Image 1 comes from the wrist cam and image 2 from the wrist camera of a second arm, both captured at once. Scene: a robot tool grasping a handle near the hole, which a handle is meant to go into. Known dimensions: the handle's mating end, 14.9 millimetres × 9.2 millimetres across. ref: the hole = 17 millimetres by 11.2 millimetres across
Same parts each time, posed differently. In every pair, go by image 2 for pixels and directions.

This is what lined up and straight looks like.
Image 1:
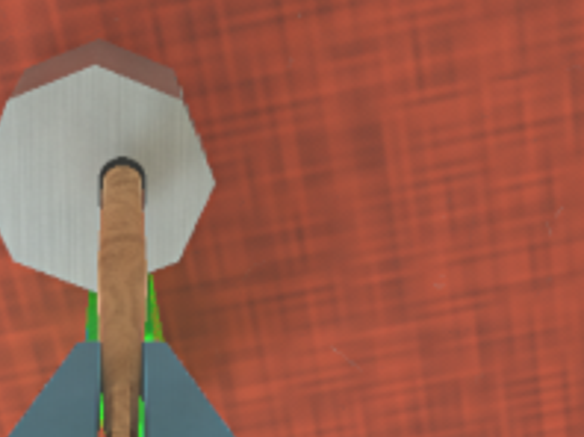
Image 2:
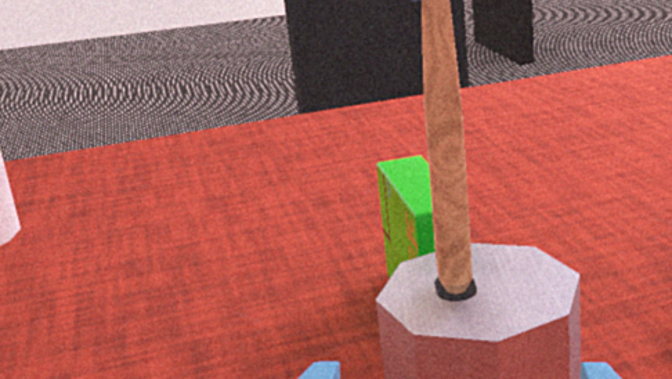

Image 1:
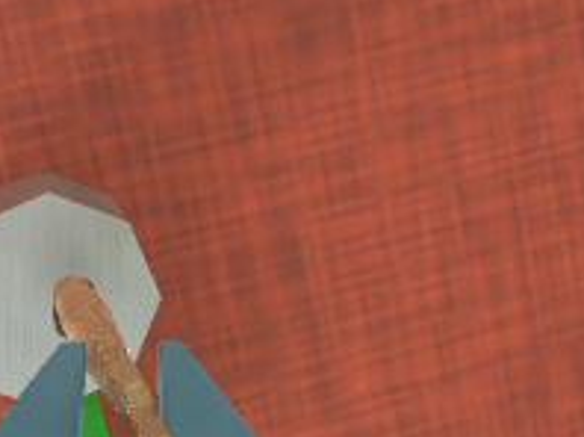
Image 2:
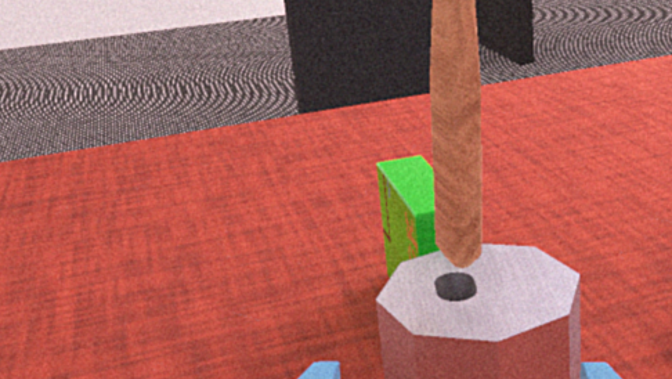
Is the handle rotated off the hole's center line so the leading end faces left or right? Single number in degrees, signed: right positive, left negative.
-2
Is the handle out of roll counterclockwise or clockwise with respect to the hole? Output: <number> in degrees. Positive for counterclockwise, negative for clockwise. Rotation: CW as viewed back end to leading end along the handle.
23
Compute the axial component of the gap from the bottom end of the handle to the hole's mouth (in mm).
10.9 mm

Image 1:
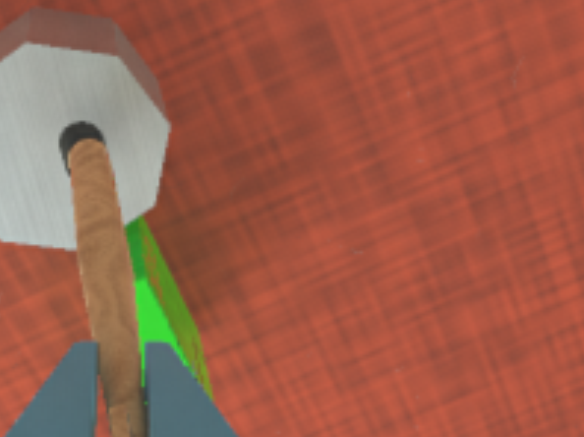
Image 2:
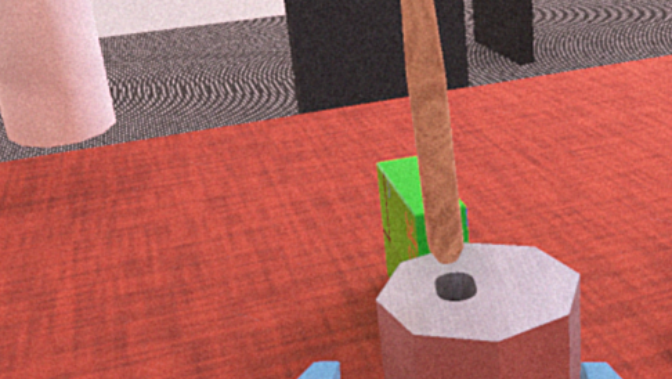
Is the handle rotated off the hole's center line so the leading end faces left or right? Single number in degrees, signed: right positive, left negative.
2
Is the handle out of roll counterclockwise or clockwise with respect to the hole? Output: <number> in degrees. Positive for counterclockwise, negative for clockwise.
0
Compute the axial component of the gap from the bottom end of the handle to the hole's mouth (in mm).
10.2 mm

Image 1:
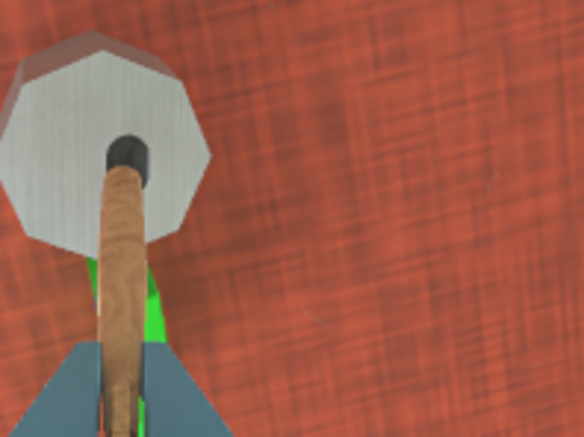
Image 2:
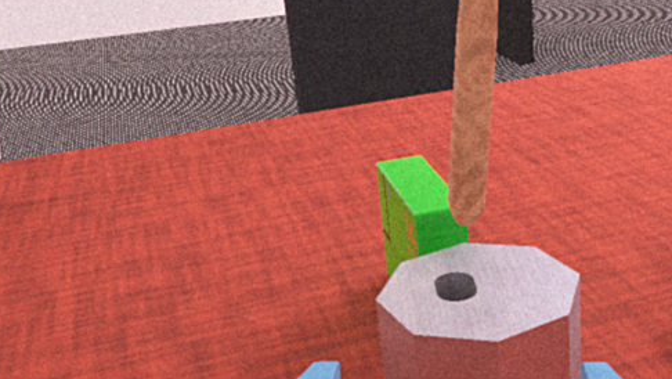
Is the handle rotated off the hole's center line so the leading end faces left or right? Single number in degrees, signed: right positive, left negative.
-7
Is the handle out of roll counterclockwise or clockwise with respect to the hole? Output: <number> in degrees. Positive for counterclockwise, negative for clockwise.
0
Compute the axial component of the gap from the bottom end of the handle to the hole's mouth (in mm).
20.0 mm
